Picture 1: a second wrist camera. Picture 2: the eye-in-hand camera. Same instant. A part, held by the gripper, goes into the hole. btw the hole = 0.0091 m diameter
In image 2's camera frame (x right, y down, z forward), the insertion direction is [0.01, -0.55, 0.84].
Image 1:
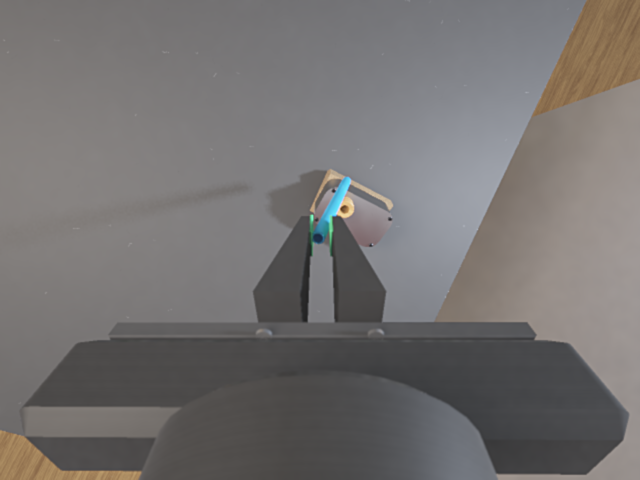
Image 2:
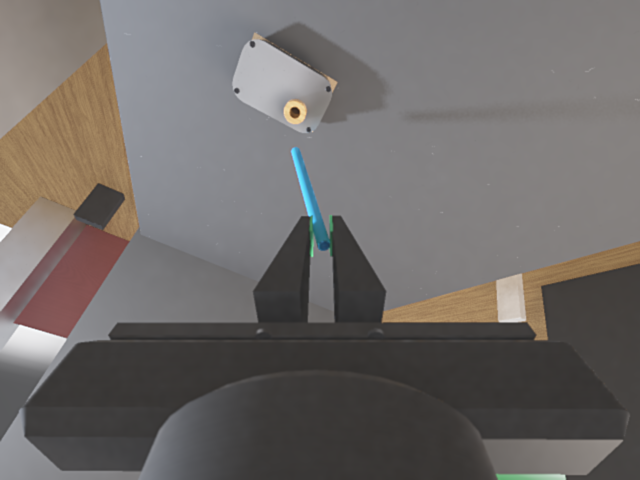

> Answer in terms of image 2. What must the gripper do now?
Swing the part's rear end 11° left and 6° toward the top of the picture, pivoting on its tip. Shift the part 29 mm toward the top of the picture. Then slide it straight in.
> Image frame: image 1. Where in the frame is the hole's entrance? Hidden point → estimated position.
[344, 209]
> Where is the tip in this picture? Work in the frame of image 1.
[346, 180]
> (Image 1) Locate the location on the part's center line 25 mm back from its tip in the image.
[342, 188]
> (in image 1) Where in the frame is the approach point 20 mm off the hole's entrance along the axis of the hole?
[346, 219]
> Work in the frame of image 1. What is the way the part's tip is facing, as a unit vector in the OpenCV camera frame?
[0.20, -0.42, 0.89]
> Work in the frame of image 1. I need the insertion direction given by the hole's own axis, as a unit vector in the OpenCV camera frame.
[0.01, -0.52, 0.85]
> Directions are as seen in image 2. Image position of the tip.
[295, 151]
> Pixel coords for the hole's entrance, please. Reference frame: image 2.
[294, 112]
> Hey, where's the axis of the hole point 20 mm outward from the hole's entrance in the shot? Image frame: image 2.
[292, 117]
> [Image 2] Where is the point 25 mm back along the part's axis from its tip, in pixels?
[299, 164]
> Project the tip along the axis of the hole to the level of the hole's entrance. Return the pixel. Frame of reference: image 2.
[296, 150]
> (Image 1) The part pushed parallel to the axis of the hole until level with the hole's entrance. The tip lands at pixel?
[346, 179]
